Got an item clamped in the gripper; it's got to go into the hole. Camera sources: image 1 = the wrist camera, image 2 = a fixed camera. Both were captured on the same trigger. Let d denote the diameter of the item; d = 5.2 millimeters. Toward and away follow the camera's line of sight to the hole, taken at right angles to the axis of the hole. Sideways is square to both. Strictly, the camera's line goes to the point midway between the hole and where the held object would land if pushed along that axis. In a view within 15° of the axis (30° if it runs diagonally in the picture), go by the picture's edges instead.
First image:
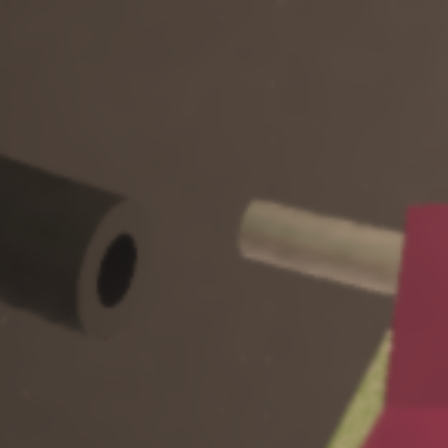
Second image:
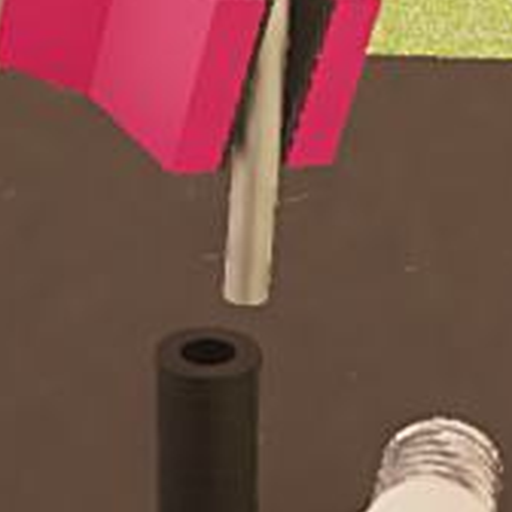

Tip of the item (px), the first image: (252, 228)
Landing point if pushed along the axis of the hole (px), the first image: (146, 196)
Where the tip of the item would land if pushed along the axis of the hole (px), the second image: (244, 375)
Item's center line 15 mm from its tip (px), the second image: (254, 177)
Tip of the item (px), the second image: (245, 295)
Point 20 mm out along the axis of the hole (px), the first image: (325, 335)
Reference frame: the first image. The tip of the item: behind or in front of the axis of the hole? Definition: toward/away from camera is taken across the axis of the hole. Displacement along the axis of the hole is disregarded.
Behind
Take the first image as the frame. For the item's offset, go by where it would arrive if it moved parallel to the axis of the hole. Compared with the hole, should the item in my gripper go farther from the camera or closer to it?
It should go closer to the camera.
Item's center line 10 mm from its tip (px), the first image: (358, 254)
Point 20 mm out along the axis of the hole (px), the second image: (209, 203)
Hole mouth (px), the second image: (208, 352)
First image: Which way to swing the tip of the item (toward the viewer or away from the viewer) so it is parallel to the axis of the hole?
Toward
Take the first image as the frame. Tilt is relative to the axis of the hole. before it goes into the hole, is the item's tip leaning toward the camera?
no
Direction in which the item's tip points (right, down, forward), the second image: [-0.07, 0.86, 0.50]
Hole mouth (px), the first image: (117, 270)
